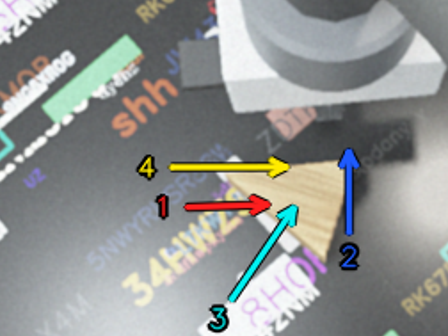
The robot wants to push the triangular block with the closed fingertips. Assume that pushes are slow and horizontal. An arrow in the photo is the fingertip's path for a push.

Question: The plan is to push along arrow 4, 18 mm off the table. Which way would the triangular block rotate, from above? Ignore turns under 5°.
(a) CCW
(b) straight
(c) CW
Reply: b
